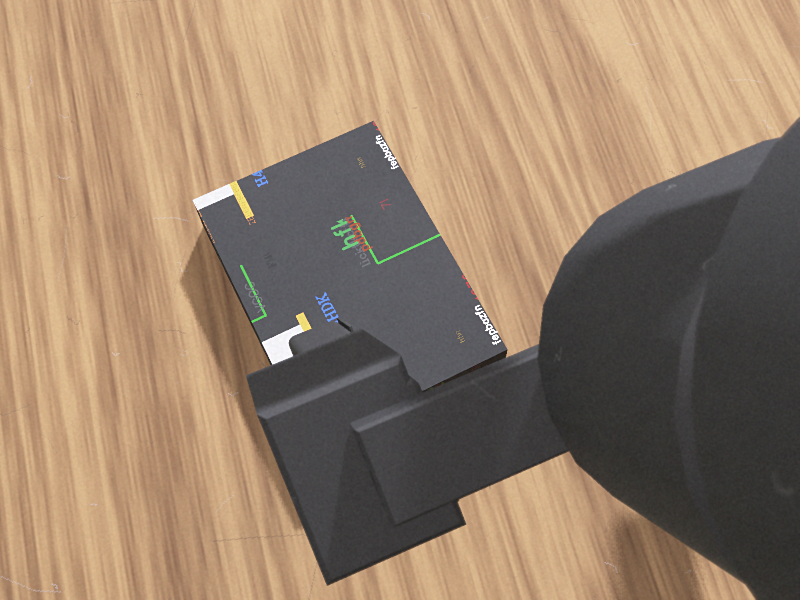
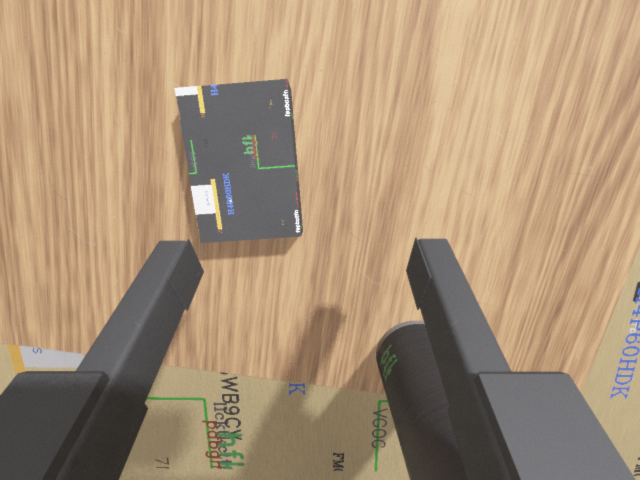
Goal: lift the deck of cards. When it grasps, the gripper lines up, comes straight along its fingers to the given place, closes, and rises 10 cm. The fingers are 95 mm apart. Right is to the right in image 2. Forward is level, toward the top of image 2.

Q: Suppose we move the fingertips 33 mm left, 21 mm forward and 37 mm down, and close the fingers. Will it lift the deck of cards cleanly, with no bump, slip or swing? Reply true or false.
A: true
